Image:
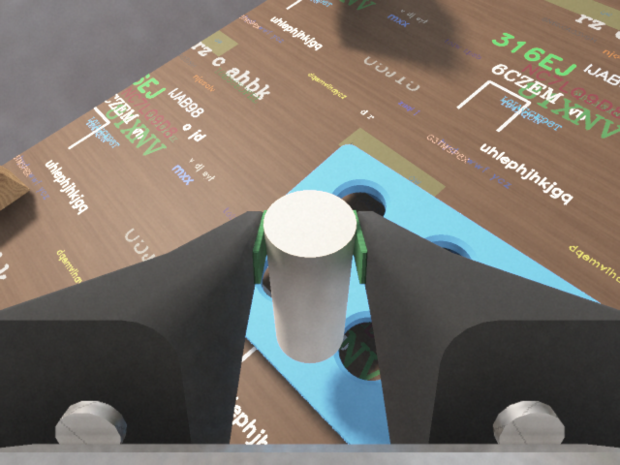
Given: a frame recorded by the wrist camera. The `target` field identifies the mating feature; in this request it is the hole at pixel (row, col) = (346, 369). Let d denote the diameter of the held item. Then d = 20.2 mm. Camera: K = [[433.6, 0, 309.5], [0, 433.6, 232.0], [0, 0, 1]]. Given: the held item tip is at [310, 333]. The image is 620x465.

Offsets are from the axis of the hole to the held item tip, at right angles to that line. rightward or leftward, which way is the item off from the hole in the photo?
leftward

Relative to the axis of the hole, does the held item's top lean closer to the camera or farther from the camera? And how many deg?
farther, 11.0 deg

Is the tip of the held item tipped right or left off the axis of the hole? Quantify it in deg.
left, 8.0 deg

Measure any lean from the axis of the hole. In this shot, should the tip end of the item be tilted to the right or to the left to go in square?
It should be tilted to the right.
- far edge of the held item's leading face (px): [306, 307]
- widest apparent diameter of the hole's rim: 66 px
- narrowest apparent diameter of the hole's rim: 63 px
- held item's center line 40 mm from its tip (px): [310, 247]
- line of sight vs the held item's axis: 29.3 deg
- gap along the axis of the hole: 24.1 mm
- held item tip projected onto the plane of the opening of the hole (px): [317, 354]
